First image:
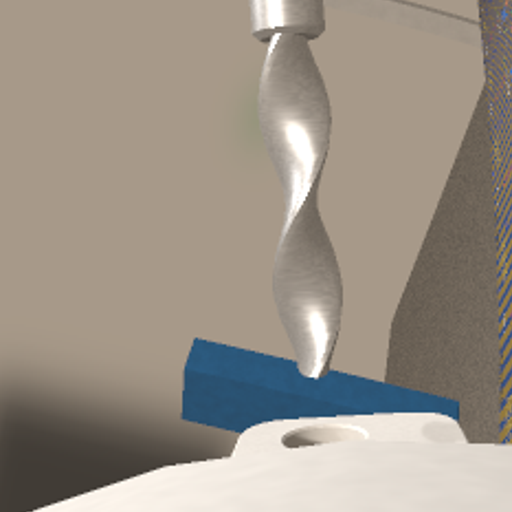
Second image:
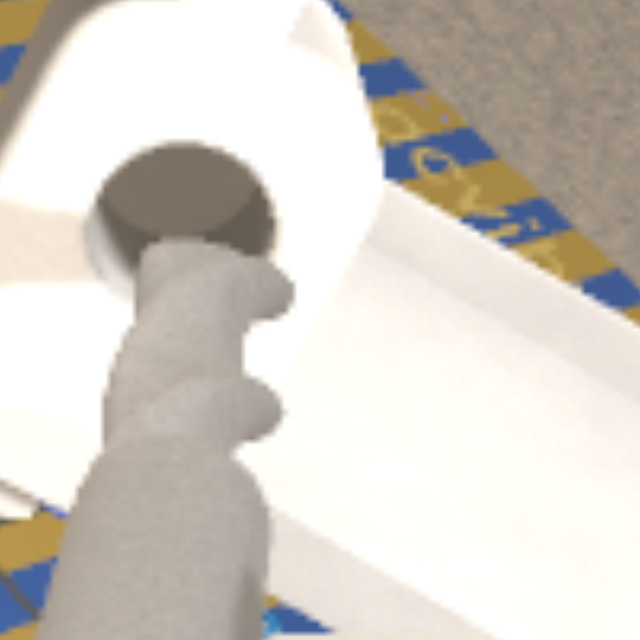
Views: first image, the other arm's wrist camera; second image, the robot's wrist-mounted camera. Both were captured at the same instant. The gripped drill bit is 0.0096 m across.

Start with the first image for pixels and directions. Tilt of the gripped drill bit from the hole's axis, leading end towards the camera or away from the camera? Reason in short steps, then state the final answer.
If it were straight, the gripped drill bit would be seen about 77° from end-on
It's seen about 73° from end-on
Its tail end leans 77 - 73 = 4° towards the camera, so its leading end points away from the camera
=> away
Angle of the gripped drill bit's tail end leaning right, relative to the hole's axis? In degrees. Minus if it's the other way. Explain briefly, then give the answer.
Leading end at (313, 367)
30 mm back along its center line: (297, 153)
If it were straight, that would be at (298, 154)
The difference has a component of 0.2 px left
At about 7.46 px/mm, that's 0.2 / 7.46 = 0.0 mm
Its tail end leans asin(0.0 / 30) = 0° that way
=> 0
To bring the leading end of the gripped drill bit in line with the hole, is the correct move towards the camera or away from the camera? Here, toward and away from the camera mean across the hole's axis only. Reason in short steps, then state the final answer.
The first image: leading end at (313, 367), hole at (324, 437)
The second image: leading end at (216, 280), hole at (181, 236)
Let g be the gap along the axis, d the offset away from the first image's camera, and s the offset to the right in the first image
s ≈ -0.9 mm
In the first image it looks 9.9 mm out along the axis: 0.95 g + 0.31 d = 9.9
In the second image it looks 2.0 mm across the axis (right is positive): 0.89 d - 0.46 s = 2.0
Solving: g = 9.8 mm, d = 1.8 mm
=> towards
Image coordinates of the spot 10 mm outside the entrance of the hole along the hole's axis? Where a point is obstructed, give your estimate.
(319, 368)
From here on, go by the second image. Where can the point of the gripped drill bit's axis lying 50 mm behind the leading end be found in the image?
(165, 553)
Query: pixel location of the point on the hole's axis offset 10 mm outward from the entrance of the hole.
(183, 282)
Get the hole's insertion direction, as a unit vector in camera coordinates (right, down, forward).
[0.00, -0.31, 0.95]
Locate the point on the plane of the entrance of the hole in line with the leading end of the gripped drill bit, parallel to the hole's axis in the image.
(213, 235)
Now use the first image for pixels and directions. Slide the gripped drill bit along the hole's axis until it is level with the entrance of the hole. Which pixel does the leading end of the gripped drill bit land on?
(318, 433)
